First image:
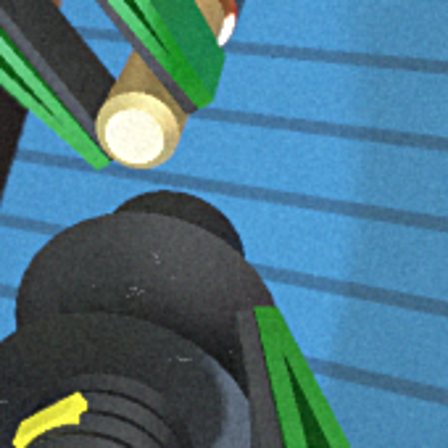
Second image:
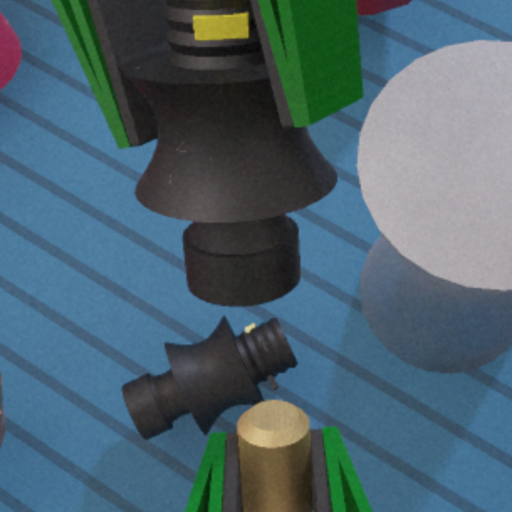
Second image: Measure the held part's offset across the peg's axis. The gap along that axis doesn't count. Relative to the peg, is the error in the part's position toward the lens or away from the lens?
Away from the lens
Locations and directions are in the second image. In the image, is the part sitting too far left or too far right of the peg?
Left
